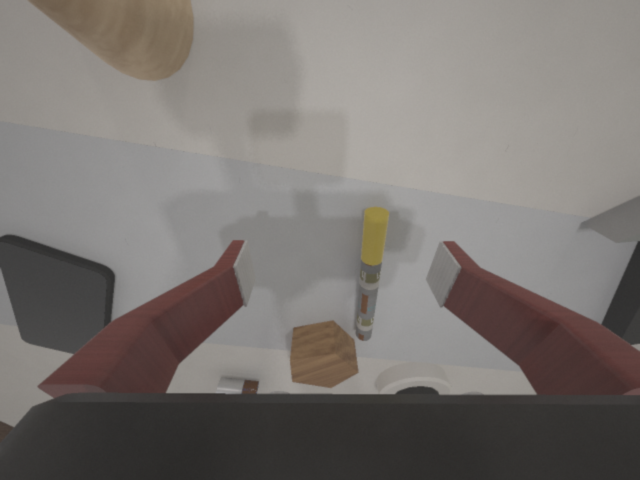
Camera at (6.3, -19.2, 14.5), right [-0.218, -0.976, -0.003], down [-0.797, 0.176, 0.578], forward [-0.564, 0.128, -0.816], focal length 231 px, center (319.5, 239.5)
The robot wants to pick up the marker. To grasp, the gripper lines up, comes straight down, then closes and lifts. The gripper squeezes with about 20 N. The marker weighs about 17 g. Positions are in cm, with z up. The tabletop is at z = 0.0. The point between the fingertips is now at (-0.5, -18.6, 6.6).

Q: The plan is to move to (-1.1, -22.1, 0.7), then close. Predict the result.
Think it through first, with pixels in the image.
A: Open fingertips: (326, 200) and (450, 200)
Their height above the table: 0.7 cm
Way in: clear.
The fingers overlap it by 1.0 cm from their tips.
Width at the pads: 1.5 cm
Once gripped, the pads press on it head-on.
Weight: about 17 g
Center of mass: (368, 285), 6.9 cm horizontally from the middle of where it's gripped
The pads can hold that.
Answer: It's held firmly, and lifts cleanly.

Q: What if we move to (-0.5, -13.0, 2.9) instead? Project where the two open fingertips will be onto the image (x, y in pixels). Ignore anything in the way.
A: (179, 236) and (312, 237)

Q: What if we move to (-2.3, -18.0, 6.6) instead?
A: (253, 289) and (416, 290)
